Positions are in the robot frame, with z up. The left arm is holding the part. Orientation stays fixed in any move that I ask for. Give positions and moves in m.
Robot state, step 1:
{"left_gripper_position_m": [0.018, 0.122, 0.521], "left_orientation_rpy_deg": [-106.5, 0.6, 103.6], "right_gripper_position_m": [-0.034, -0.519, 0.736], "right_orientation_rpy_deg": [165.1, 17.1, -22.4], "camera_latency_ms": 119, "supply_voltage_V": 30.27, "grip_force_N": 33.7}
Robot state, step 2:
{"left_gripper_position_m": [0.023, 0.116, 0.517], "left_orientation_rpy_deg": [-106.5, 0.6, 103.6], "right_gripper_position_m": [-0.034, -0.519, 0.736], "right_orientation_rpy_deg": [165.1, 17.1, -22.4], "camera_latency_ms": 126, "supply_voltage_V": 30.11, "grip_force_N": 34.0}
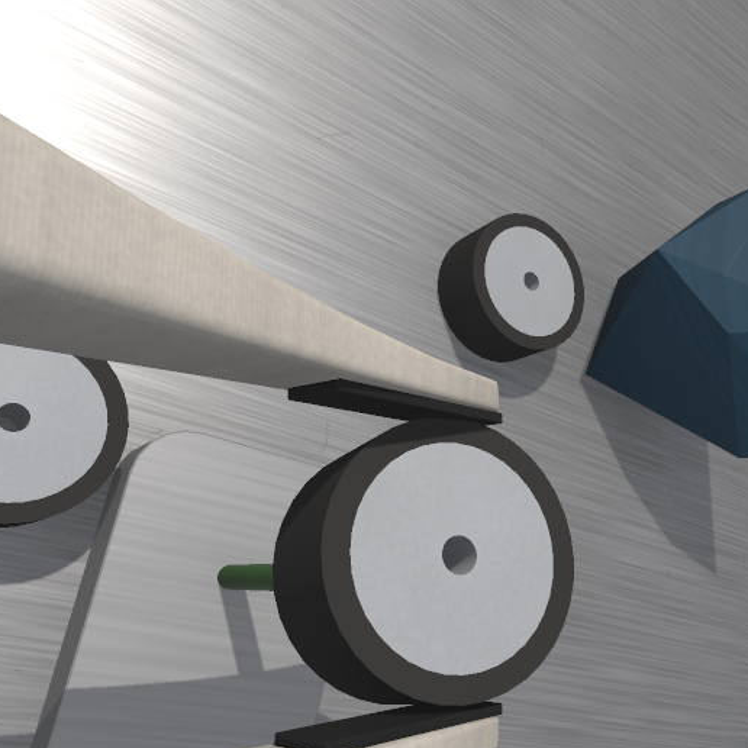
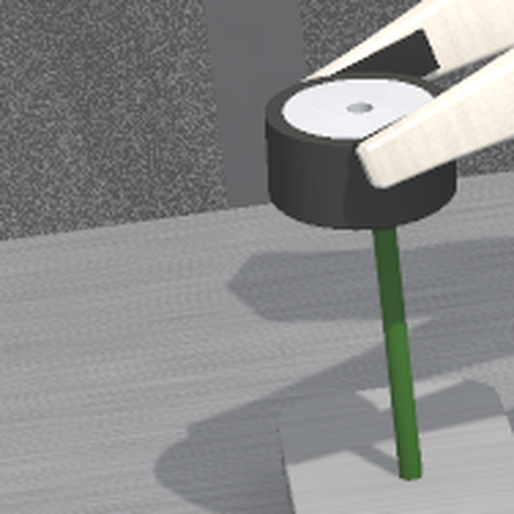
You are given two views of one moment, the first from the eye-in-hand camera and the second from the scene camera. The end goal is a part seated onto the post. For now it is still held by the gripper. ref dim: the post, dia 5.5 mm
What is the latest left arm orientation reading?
[-106.5, 0.6, 103.6]
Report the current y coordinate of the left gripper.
0.116
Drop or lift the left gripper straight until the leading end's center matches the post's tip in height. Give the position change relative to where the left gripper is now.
[0.000, 0.000, -0.009]
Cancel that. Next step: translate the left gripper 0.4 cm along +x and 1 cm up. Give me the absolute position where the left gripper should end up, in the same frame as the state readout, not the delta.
[0.027, 0.116, 0.527]
